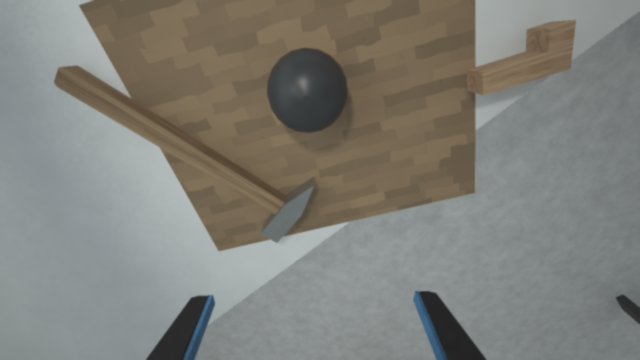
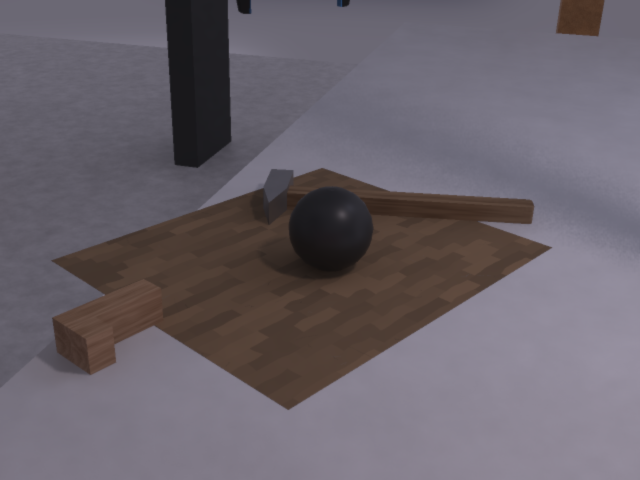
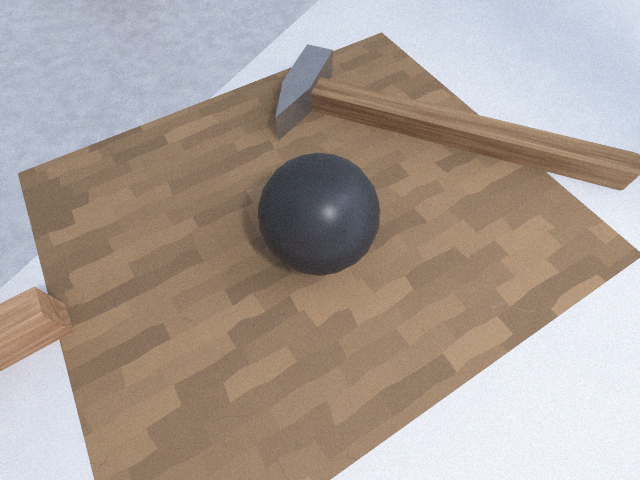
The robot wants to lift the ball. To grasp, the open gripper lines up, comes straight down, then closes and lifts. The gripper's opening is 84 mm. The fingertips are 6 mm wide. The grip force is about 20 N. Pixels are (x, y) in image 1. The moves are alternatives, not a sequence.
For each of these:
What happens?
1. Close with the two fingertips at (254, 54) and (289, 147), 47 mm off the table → It slips out as the fingers close.
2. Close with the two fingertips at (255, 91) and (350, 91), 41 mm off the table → It's held firmly, and lifts cleanly.
